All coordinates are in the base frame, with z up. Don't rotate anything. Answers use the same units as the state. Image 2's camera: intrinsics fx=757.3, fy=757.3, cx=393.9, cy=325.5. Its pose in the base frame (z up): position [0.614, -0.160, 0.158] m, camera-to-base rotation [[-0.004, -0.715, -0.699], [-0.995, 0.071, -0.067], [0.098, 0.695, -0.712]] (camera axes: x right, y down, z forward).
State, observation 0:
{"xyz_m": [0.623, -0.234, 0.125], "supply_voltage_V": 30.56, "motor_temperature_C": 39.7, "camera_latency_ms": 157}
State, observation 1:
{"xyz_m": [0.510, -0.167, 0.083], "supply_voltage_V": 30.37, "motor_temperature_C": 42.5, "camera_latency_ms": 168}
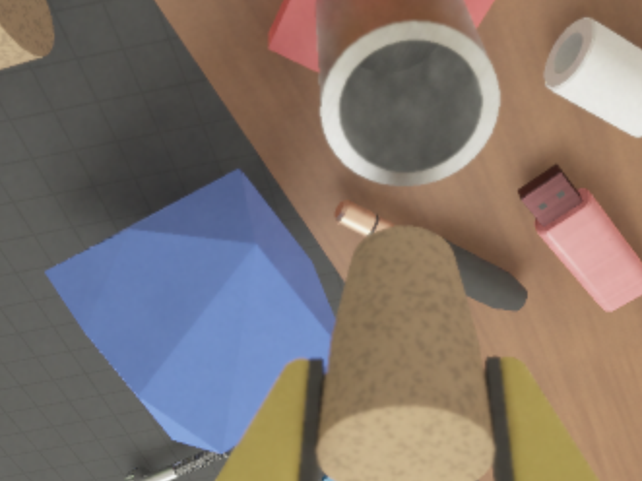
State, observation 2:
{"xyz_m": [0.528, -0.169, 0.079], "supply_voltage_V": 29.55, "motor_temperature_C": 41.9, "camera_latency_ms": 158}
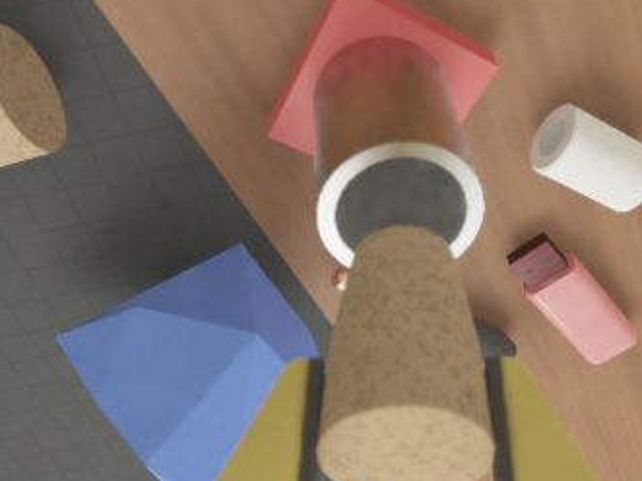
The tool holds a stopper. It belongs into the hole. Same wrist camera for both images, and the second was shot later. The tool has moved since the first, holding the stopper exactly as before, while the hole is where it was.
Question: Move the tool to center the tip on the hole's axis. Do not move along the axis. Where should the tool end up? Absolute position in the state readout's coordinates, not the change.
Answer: [0.533, -0.169, 0.079]

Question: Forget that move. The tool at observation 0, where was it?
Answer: [0.623, -0.234, 0.125]

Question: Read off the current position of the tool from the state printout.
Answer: [0.528, -0.169, 0.079]

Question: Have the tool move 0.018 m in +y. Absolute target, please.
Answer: [0.528, -0.151, 0.079]

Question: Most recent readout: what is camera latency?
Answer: 158 ms
